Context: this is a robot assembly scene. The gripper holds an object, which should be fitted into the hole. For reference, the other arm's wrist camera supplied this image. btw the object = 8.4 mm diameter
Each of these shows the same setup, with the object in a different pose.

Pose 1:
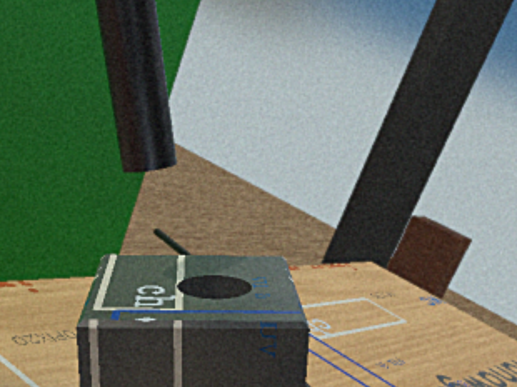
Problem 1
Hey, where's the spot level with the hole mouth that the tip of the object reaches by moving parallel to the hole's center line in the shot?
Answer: (151, 282)

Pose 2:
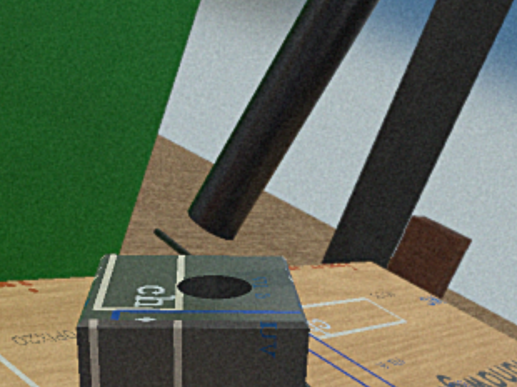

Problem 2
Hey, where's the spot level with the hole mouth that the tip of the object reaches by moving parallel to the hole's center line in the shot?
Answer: (210, 286)
